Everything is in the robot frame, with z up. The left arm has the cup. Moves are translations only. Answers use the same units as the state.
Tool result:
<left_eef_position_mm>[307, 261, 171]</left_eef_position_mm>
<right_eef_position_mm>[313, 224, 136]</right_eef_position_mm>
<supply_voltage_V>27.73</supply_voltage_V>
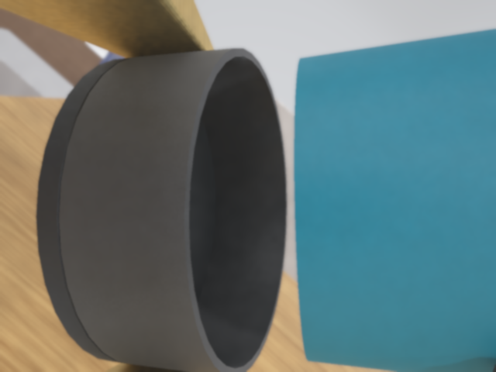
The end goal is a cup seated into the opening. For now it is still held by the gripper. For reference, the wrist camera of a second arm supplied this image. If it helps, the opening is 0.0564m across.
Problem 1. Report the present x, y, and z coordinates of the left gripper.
[307, 261, 171]
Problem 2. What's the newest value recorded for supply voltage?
27.73 V
